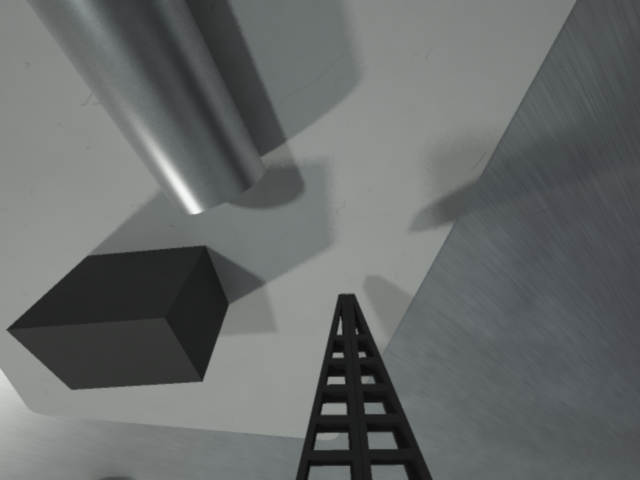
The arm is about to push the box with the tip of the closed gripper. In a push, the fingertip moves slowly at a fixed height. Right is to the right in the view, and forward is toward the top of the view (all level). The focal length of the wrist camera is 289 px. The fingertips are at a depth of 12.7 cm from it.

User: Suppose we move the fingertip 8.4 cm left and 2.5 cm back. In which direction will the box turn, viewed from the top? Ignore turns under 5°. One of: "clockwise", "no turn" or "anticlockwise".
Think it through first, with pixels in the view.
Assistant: The push goes from [346, 299] to [172, 337].
In the view, it goes mostly left.
The center of mass is at [141, 314]. Projected to the push's height, it's at [137, 320].
The push's line passes below the center of mass.
Pushing left, below the center of mass, turns it clockwise.
Answer: clockwise
